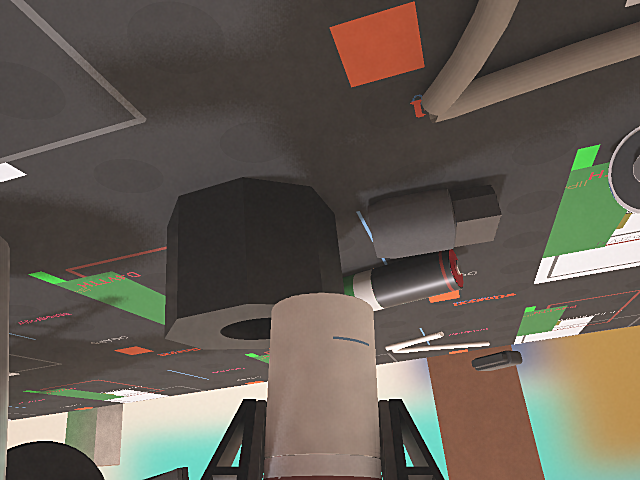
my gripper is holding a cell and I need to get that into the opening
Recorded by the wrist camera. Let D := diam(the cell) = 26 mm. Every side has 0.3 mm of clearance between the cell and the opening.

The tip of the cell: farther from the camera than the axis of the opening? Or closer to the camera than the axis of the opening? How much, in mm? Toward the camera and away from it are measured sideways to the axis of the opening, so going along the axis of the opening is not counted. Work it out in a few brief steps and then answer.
Leading end at (322, 311), opening at (264, 329)
Gap along the axis ≈ 3.6 mm
Pushed straight in, it lands at (321, 297)
Its miss has a component of 26.3 px closer to the camera
Scale that way ≈ 0.94 px/mm
Offset = 26.3 / 0.94 = 28.0 mm
So: 28.0 mm closer
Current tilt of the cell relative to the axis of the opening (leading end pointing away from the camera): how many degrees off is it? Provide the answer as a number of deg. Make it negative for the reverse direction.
+5
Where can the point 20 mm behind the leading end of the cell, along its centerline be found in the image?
(322, 390)
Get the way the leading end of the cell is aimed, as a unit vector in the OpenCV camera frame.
[0.00, -0.88, 0.48]
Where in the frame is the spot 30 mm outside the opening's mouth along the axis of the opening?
(270, 433)
